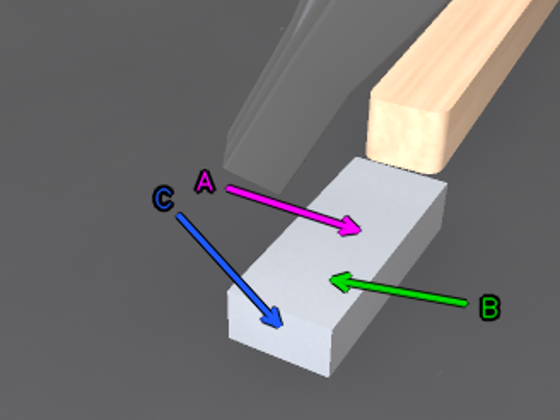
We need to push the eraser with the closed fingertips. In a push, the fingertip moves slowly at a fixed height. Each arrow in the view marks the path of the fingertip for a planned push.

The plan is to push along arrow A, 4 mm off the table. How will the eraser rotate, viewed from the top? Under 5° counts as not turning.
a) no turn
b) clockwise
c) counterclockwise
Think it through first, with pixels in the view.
The push goes from [228, 188] to [356, 229].
In the view, it goes mostly right.
The center of mass is at [343, 256]. Projected to the push's height, it's at [343, 264].
The push's line passes above the center of mass.
Pushing right, above the center of mass, turns it clockwise.
Answer: b
